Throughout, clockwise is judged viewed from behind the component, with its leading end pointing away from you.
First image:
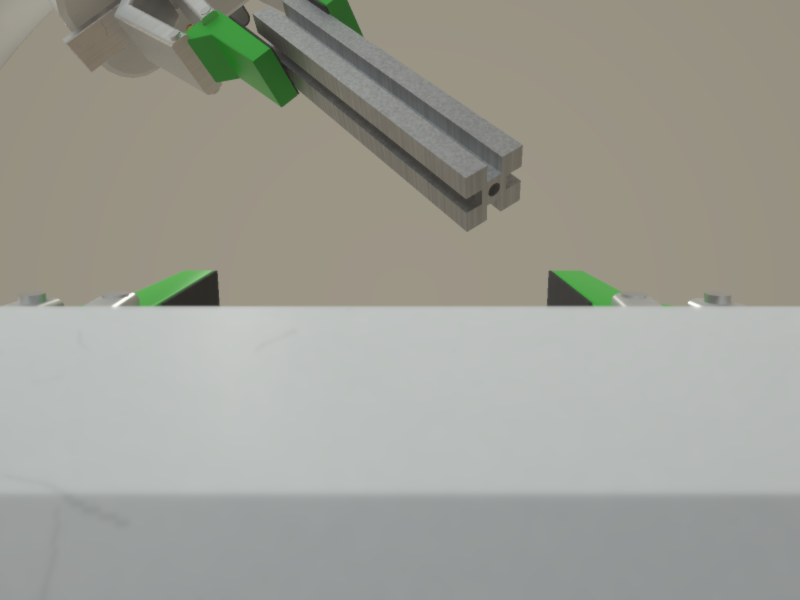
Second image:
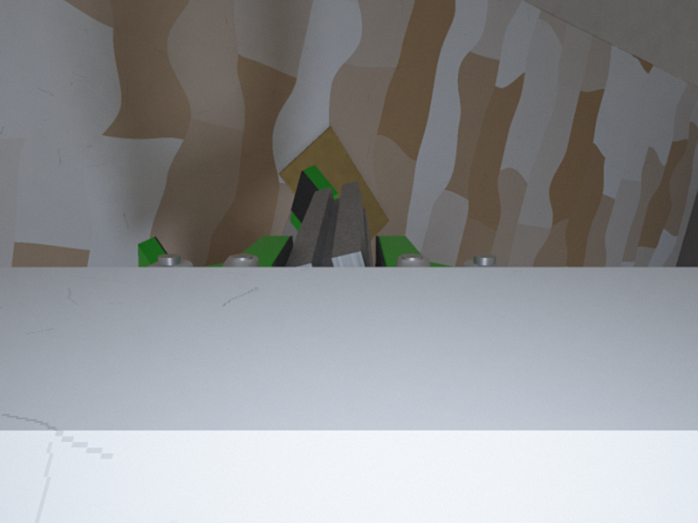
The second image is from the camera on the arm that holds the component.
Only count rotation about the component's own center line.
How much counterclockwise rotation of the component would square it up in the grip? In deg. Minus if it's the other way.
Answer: -14
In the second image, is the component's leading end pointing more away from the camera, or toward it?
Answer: away
